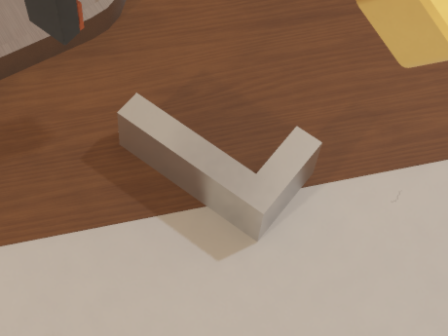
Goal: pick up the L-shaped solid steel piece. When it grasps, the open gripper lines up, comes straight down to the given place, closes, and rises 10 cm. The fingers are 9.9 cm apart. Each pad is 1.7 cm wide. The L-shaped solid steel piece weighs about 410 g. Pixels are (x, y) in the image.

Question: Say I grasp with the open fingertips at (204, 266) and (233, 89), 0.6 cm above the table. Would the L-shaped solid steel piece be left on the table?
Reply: No
